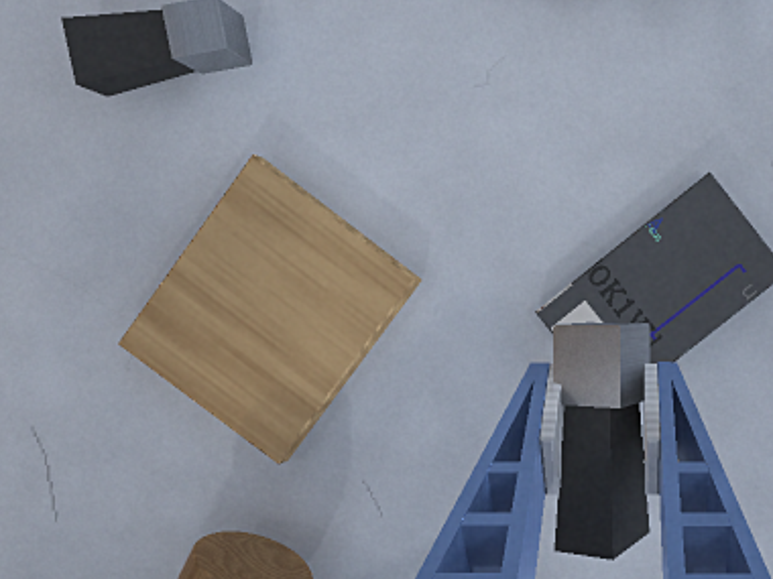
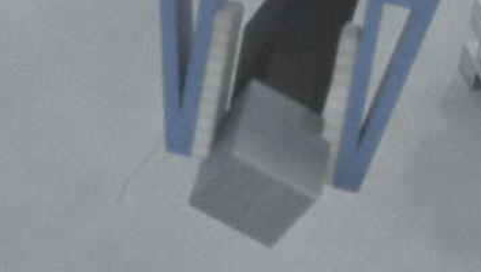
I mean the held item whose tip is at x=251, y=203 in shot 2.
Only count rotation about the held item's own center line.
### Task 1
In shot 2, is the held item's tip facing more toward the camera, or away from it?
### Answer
Toward
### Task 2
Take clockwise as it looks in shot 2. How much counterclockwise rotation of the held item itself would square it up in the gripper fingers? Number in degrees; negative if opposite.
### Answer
23.6
